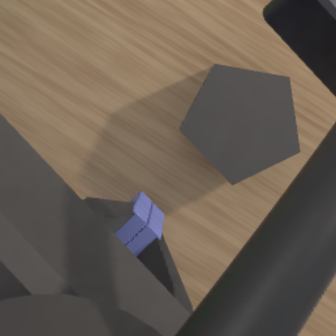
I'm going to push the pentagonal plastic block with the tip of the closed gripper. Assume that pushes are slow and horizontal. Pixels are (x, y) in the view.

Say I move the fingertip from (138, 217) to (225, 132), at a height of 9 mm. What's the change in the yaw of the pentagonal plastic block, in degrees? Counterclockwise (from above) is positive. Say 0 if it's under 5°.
0
